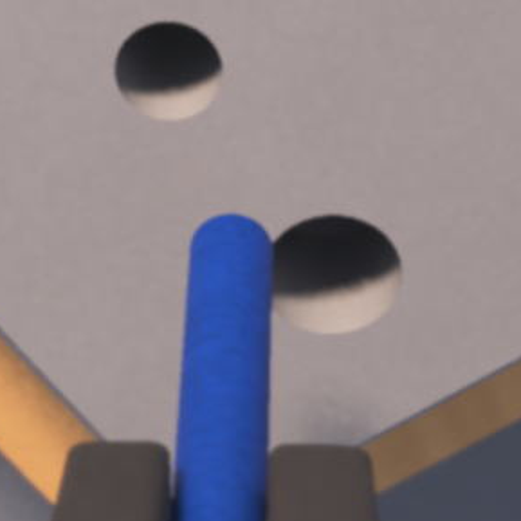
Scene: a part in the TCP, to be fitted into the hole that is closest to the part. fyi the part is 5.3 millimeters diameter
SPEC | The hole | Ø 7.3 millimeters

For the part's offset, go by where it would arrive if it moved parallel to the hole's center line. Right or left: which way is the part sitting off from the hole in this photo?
right
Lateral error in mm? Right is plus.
4 mm
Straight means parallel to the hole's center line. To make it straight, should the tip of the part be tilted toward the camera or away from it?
The tip should be tilted 2° toward the camera.
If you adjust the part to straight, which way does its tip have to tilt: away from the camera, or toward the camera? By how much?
Toward the camera, 2 degrees
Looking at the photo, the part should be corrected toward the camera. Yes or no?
Yes
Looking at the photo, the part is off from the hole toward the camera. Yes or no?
No
